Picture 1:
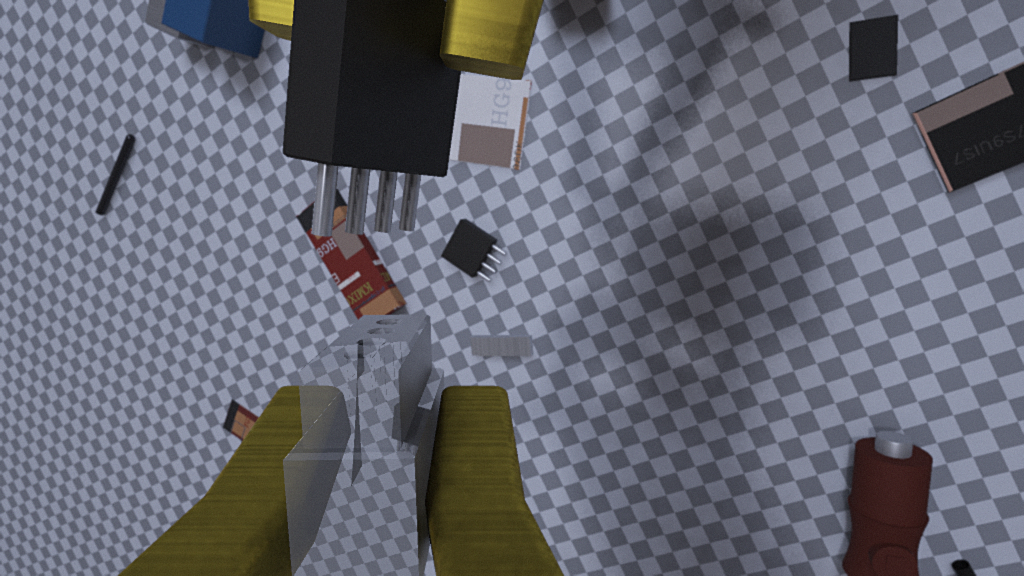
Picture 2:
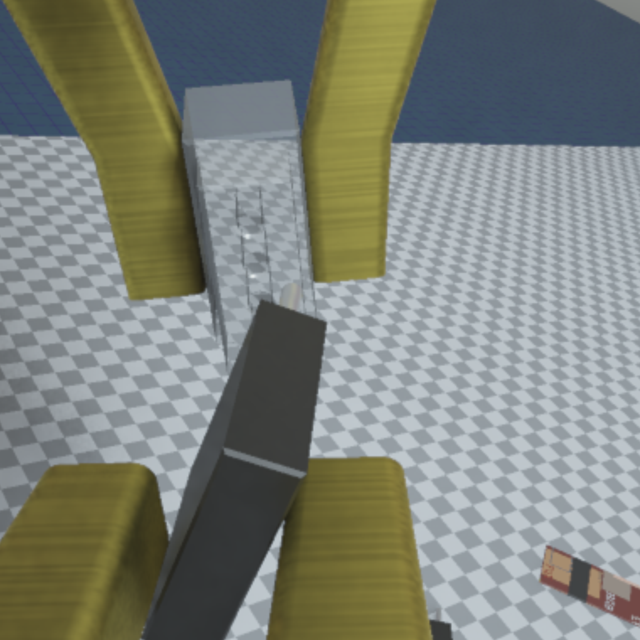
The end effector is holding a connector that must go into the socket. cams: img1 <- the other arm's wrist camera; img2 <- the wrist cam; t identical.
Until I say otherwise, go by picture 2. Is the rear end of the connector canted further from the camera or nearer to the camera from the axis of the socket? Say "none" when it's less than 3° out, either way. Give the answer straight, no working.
none
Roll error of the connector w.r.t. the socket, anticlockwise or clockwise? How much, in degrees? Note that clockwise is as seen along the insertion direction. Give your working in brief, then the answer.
Across its tip, its midline runs from [256, 349] to [275, 355]
Matched to the socket, that would run from [255, 352] to [276, 352]
So it's rolled about 25° clockwise
So: Clockwise, 25°
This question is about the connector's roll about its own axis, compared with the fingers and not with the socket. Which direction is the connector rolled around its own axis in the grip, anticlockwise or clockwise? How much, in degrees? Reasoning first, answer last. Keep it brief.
Across its tip, its midline runs from [256, 349] to [275, 355]
Square in the fingers, that would run from [255, 352] to [276, 352]
So it's rolled about 25° clockwise
So: Clockwise, 25°
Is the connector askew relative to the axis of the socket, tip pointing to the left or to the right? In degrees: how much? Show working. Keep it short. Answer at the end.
Tip at [266, 352]
20 mm back along its center line: [233, 497]
If it were straight, that would be at [276, 502]
The difference has a component of 43.1 px to the left
At about 12.67 px/mm, that's 43.1 / 12.67 = 3.4 mm
Its rear end leans asin(3.4 / 20) = 10° that way, so its tip points to the right
So: Right, 10°
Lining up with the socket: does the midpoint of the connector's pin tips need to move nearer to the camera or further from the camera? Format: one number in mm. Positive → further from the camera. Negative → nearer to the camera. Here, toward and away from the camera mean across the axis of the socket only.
0.0
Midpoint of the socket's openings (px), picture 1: [376, 336]
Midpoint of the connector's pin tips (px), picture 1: [368, 231]
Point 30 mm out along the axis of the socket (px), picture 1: [363, 71]
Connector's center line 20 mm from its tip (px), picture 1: [388, 49]
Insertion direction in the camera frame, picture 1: [0.01, 0.99, 0.16]
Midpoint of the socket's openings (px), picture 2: [258, 284]
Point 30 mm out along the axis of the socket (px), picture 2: [271, 482]
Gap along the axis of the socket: 12.3 mm
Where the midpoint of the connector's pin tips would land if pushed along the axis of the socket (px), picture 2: [261, 284]
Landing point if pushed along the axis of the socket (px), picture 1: [373, 336]
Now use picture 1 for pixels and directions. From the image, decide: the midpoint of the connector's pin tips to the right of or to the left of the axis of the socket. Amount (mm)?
Left, 0.3 mm
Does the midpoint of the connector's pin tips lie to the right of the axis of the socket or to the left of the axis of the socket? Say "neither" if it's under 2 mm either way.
neither
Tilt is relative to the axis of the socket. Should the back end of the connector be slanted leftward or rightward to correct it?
It should be slanted leftward.
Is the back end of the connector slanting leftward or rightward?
It slants rightward.
